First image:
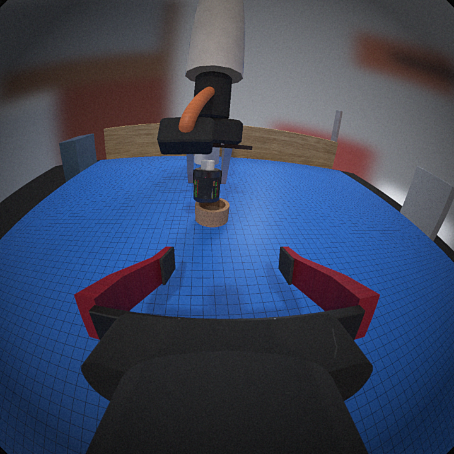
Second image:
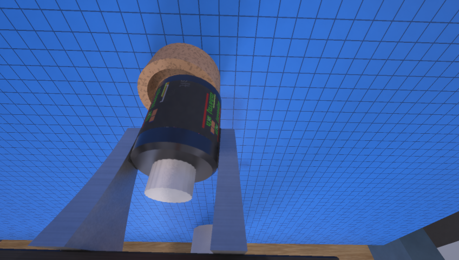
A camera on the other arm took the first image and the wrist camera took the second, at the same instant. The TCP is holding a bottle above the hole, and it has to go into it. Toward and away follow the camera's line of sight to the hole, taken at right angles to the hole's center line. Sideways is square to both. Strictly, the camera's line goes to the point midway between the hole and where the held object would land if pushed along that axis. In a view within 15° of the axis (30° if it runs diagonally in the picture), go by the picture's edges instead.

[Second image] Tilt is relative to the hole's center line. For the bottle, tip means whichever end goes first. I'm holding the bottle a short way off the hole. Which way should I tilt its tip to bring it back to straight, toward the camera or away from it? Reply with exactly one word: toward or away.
away

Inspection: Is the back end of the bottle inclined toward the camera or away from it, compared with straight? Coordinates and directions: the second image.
The back end is inclined 8° away from the camera.

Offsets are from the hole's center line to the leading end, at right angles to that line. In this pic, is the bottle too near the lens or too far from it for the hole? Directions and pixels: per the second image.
Too near

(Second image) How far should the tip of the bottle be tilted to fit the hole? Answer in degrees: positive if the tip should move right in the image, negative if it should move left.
+3°

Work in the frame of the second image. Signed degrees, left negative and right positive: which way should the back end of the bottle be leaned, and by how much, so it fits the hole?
-3°

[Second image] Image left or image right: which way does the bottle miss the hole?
Image right
